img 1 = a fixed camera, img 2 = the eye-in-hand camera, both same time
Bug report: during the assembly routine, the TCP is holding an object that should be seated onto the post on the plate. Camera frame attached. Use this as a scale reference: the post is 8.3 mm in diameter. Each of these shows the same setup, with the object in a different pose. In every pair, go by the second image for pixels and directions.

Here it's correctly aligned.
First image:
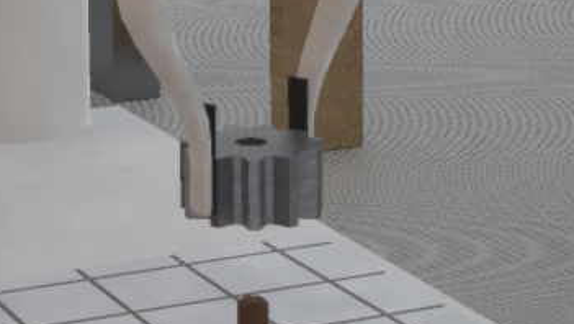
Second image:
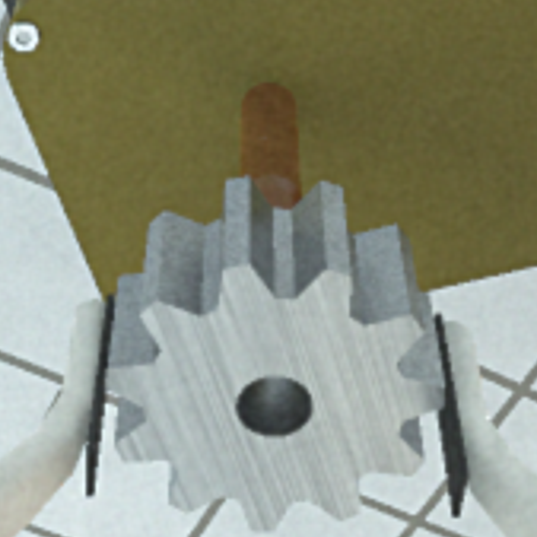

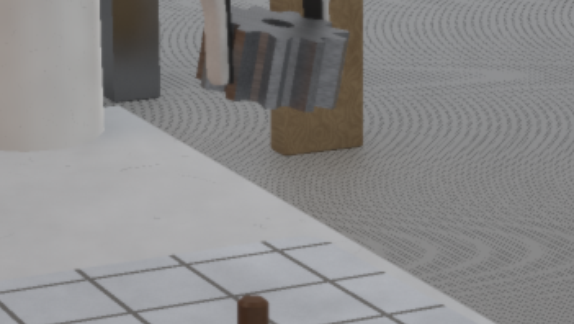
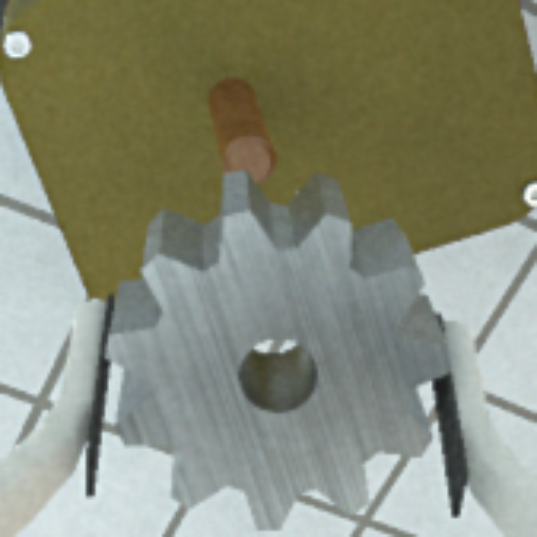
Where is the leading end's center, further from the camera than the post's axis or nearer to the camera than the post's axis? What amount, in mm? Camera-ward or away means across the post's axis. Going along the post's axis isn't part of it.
Nearer, 3.4 mm
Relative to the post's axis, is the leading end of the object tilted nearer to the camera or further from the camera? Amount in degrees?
Further, 9.4 degrees
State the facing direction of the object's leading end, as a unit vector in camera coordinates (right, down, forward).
[0.00, -0.44, 0.90]
